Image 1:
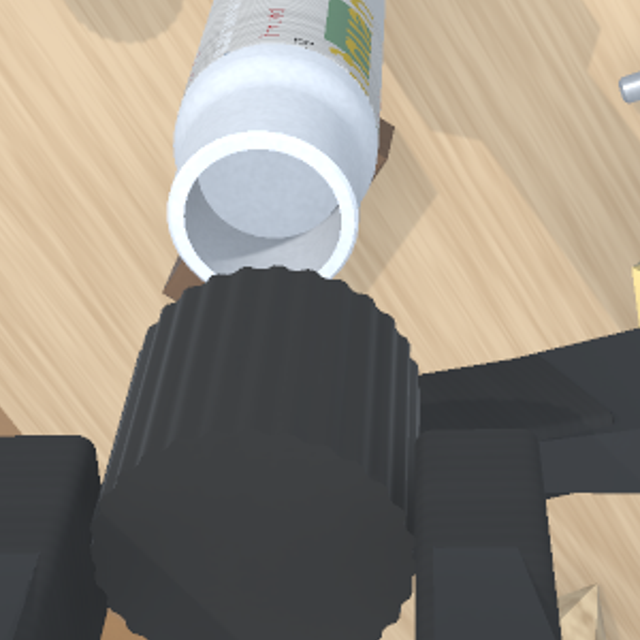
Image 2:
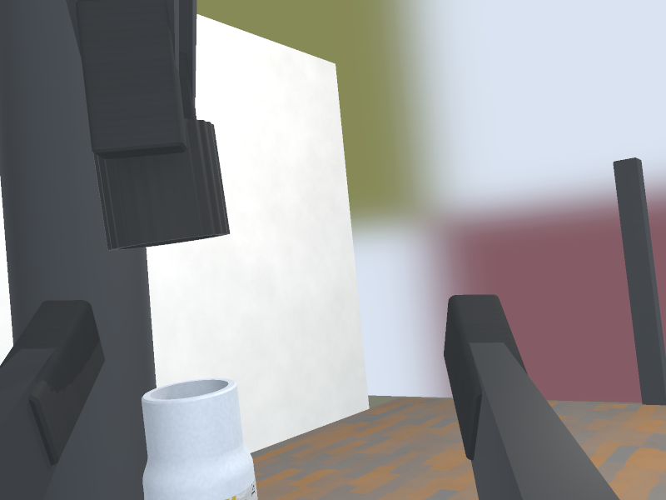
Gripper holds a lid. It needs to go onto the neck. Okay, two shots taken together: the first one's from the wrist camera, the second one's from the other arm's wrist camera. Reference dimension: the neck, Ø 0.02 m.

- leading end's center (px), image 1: (278, 386)
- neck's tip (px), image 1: (262, 221)
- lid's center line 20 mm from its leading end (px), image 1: (256, 537)
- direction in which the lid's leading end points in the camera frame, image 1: [0.01, -0.54, 0.84]
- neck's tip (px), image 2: (189, 389)
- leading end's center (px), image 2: (170, 242)
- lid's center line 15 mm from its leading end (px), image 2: (159, 169)
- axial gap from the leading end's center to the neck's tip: 31 mm
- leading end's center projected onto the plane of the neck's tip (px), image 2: (187, 393)
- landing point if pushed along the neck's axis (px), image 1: (300, 221)
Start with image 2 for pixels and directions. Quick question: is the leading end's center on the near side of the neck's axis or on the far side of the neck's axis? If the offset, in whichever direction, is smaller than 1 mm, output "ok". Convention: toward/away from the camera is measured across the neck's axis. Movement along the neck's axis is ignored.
near side
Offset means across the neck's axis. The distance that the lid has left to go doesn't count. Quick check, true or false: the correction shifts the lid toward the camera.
False
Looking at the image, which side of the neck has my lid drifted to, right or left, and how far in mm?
Left, 1 mm
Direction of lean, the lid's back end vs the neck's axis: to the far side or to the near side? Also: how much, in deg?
far side, 1°
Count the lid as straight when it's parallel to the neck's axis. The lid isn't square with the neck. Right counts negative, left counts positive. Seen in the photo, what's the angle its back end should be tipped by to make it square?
-2°
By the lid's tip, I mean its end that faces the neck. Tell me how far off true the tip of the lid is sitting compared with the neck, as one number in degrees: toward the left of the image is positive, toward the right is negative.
-2°
